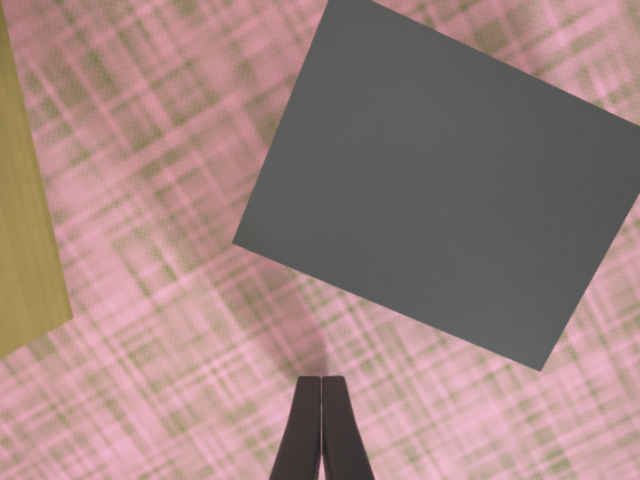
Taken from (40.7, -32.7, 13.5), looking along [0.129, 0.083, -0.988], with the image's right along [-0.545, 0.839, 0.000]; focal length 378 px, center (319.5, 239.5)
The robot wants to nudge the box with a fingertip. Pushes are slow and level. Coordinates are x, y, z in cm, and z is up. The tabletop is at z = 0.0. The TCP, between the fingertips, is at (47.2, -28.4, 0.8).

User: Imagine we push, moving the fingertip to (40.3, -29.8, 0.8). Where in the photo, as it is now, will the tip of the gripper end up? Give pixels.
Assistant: (399, 216)

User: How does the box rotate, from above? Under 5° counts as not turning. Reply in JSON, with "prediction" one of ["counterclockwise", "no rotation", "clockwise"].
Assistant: {"prediction": "no rotation"}

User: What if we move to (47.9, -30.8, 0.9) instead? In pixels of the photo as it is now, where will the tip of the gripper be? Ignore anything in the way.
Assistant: (256, 378)

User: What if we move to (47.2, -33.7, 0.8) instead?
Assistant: (195, 318)

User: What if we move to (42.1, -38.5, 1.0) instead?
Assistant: (143, 115)

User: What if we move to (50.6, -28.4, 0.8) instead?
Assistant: (271, 465)

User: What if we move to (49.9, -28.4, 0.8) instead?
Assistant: (282, 450)
